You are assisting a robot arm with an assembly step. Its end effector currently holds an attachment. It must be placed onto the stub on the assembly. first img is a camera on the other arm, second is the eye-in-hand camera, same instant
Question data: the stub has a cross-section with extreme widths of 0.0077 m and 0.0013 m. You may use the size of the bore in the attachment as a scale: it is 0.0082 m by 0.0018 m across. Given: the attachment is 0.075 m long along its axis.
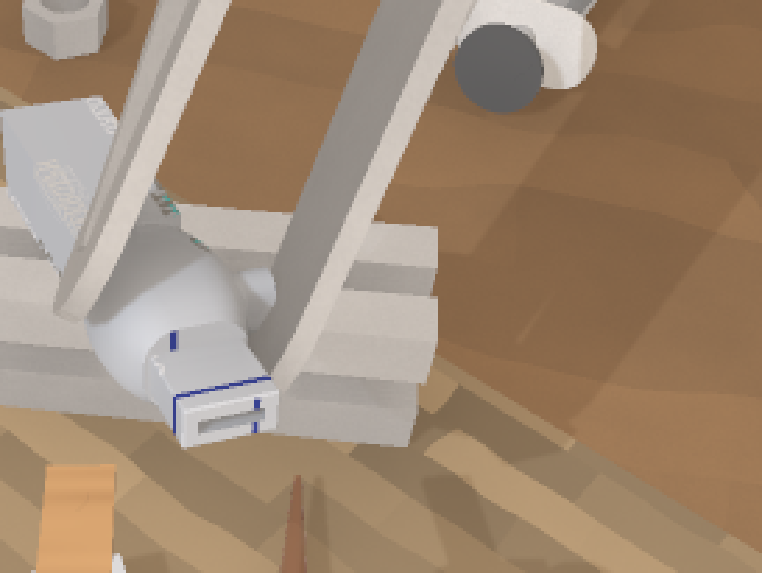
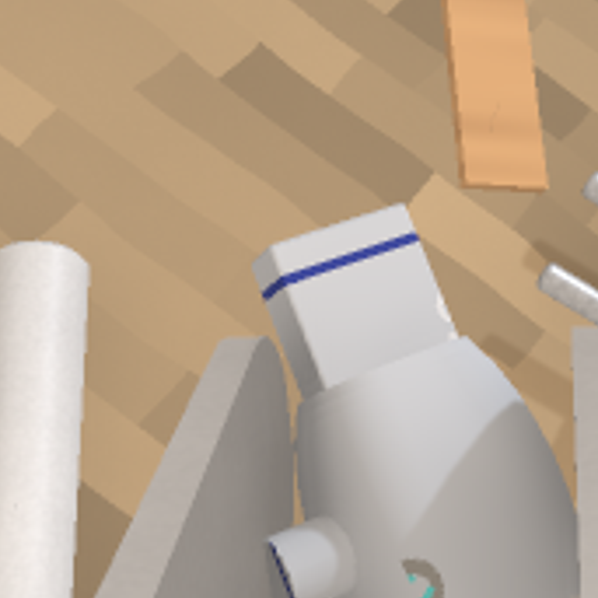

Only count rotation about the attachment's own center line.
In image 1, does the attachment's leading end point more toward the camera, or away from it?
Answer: Toward
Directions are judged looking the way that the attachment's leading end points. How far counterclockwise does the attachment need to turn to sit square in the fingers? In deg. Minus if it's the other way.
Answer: +29
